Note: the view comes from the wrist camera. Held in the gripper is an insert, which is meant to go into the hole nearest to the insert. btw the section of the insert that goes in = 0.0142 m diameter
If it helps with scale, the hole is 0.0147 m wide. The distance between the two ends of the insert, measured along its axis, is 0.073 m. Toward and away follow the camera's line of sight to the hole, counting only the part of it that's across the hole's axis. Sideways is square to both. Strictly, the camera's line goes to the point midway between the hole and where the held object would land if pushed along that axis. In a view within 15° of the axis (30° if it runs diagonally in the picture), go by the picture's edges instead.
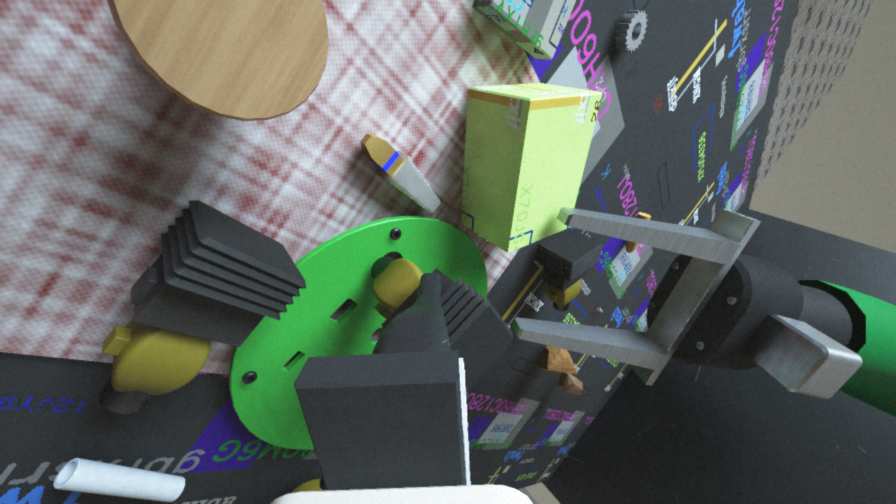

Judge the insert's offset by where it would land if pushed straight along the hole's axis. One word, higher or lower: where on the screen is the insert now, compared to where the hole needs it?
lower

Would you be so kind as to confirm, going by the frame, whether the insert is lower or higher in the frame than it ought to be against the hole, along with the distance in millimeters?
Lower, 4.7 mm

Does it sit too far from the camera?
No.

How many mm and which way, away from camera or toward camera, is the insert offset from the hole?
3.3 mm toward the camera.
